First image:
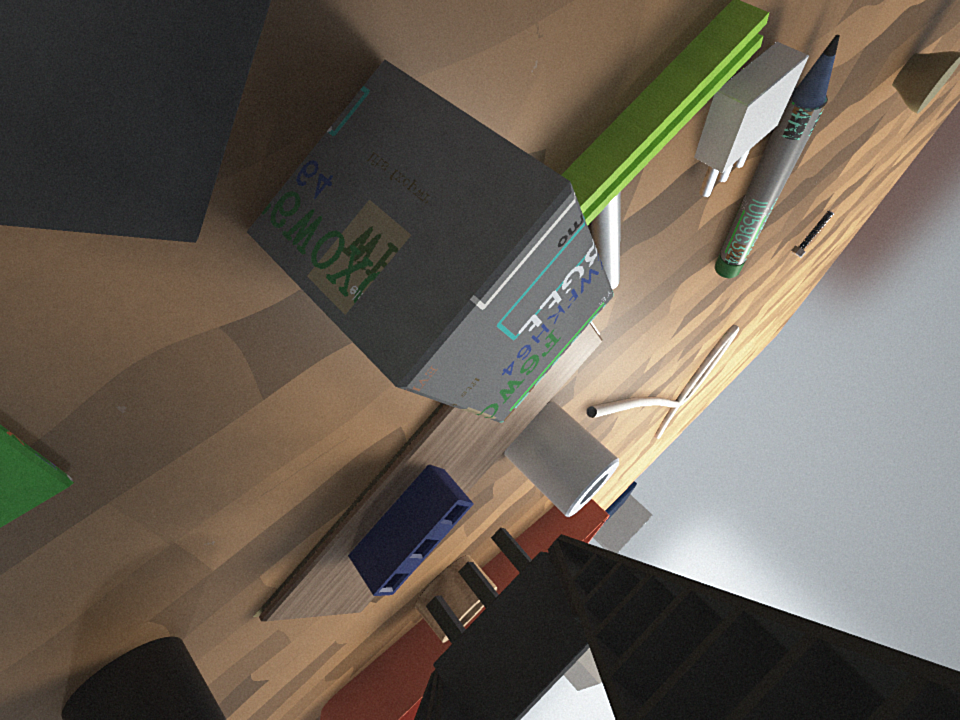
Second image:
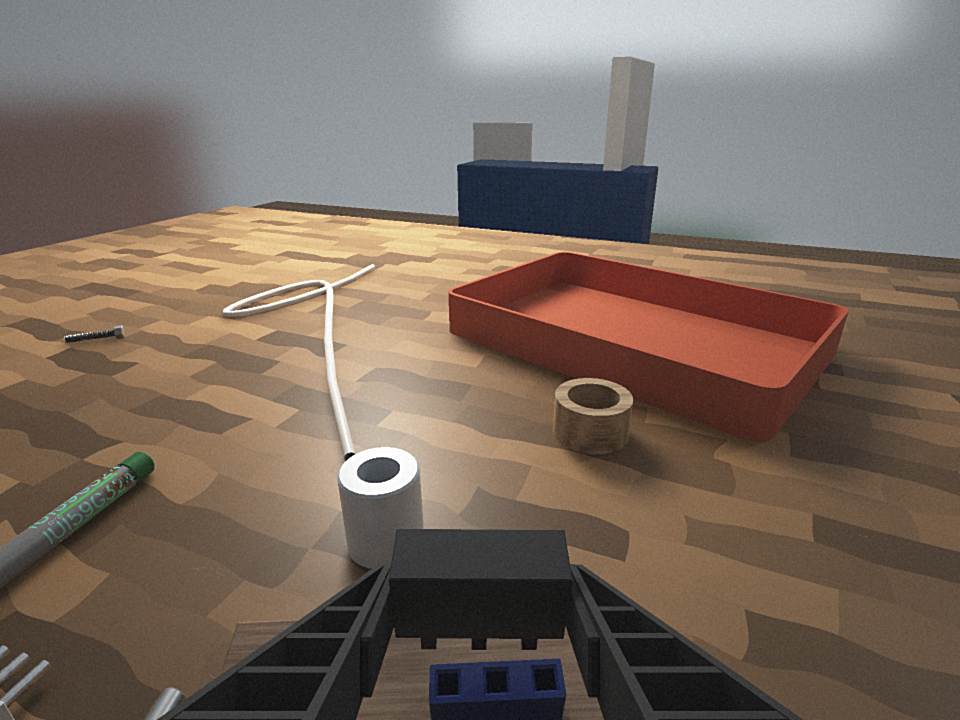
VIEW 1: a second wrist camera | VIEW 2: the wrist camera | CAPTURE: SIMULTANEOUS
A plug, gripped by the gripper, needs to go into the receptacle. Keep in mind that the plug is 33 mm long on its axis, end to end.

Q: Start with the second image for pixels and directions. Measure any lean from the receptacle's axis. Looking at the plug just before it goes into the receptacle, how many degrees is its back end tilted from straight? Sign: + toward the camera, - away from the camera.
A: -2°

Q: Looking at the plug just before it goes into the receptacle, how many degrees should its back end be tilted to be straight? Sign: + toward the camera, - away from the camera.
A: +2°

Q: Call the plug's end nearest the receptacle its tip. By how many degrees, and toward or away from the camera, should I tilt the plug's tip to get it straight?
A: 2 degrees, away from the camera.

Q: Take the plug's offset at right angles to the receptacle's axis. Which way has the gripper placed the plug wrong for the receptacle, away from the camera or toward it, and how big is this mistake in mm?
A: Away from the camera, 4.0 mm.

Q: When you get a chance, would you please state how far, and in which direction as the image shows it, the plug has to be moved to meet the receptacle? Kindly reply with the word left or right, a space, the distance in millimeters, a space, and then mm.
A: right 4.5 mm

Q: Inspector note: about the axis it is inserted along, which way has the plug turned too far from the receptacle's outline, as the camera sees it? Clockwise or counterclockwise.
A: clockwise

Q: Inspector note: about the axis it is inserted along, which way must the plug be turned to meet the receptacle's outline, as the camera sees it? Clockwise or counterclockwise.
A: counterclockwise
